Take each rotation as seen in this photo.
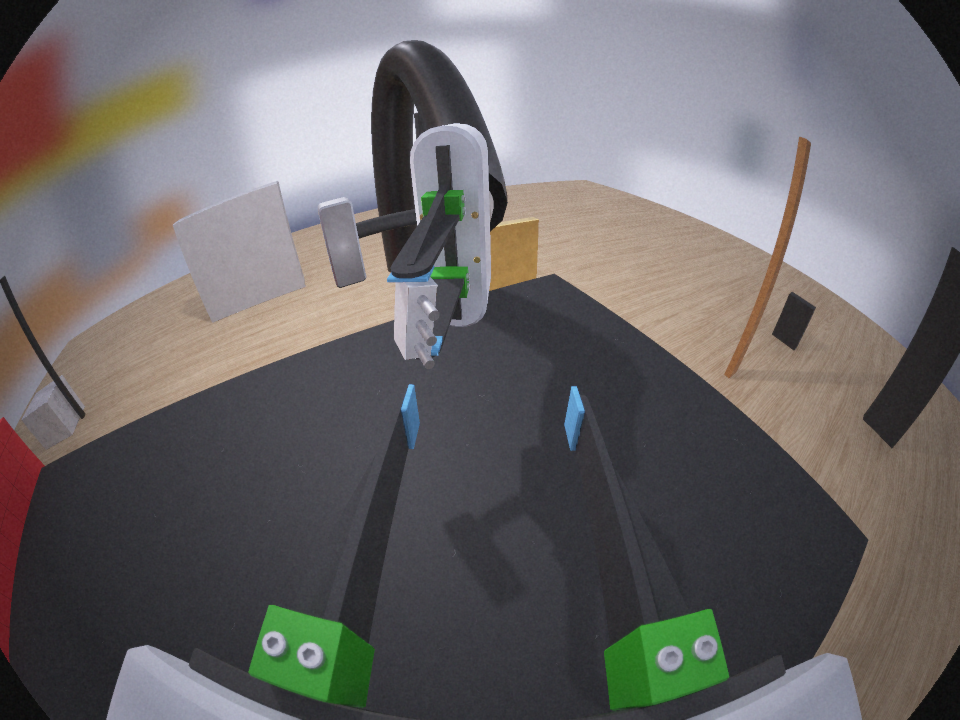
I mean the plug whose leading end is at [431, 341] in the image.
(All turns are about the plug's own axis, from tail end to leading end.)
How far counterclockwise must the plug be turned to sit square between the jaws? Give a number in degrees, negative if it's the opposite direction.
12
